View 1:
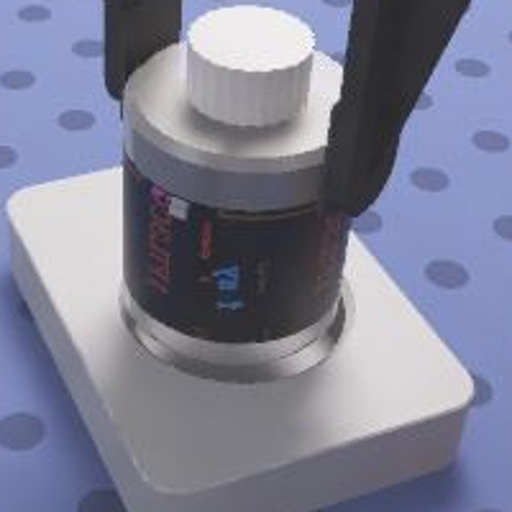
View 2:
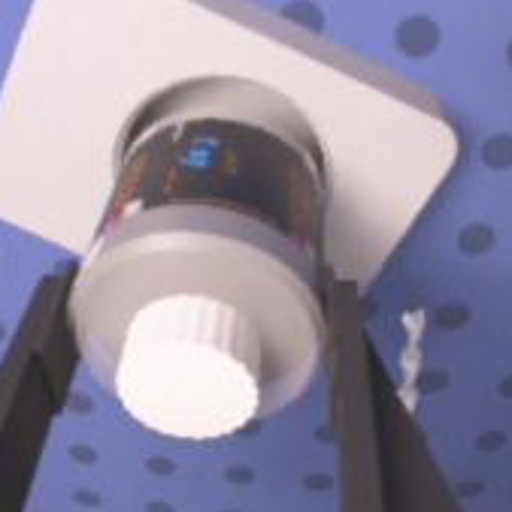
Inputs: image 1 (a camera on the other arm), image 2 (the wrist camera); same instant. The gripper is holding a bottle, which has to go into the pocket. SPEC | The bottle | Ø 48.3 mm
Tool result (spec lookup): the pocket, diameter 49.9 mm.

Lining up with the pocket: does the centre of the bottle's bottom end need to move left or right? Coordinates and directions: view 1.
right

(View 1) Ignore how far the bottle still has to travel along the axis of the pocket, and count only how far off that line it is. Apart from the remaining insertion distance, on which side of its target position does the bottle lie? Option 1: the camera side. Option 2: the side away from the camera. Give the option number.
1
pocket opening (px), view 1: [236, 297]
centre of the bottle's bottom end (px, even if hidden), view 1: [230, 294]
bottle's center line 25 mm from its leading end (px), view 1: [237, 206]
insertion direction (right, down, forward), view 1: [-0.03, 0.75, 0.66]
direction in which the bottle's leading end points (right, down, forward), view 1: [-0.03, 0.75, 0.66]
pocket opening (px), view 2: [221, 177]
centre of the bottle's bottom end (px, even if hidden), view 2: [220, 193]
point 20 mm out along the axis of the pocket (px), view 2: [212, 223]
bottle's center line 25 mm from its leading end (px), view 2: [209, 255]
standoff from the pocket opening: 2.9 mm
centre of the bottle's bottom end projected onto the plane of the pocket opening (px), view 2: [221, 187]
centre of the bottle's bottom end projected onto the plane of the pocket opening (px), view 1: [229, 304]
